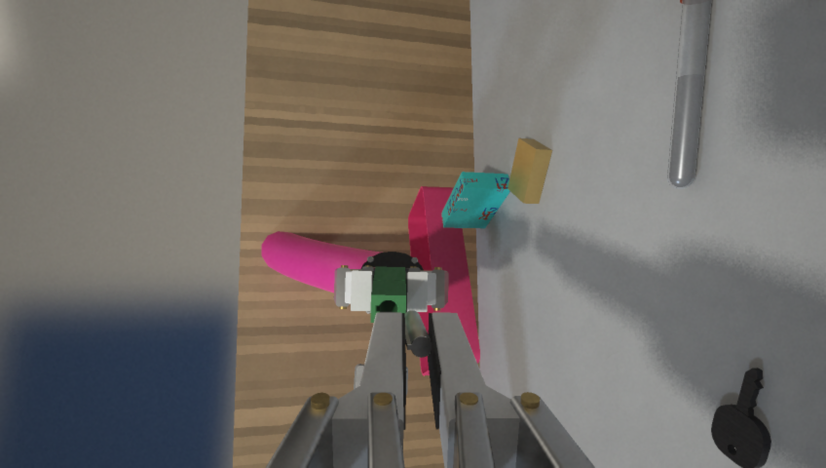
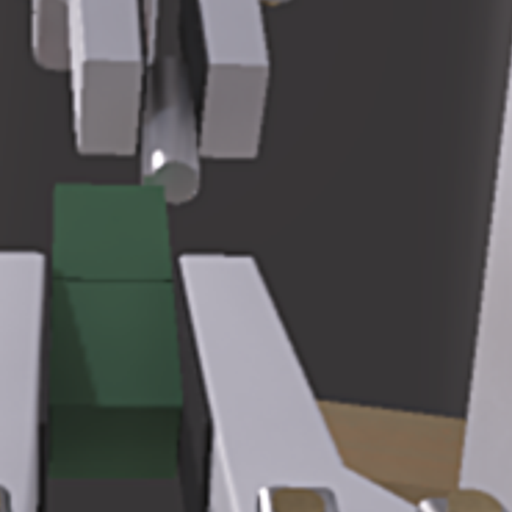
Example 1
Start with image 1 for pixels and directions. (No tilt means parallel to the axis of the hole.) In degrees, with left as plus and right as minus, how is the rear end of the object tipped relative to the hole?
-3°
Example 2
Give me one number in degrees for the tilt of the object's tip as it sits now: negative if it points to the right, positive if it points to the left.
+3°
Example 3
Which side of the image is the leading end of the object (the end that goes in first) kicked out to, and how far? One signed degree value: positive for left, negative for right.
3°
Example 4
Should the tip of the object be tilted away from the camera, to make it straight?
No
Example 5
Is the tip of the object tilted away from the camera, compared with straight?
Yes
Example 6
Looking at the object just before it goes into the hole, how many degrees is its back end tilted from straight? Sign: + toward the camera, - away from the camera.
+11°
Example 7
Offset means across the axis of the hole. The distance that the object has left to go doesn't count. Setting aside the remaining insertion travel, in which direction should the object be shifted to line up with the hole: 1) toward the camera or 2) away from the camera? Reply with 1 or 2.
1
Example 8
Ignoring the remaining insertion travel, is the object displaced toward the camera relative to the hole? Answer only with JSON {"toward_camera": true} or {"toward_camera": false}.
{"toward_camera": false}
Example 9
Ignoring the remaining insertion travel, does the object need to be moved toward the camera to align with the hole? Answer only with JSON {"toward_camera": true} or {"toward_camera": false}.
{"toward_camera": true}
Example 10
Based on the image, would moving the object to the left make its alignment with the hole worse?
No
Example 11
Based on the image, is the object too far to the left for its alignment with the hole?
No
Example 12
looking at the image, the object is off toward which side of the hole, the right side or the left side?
the right side
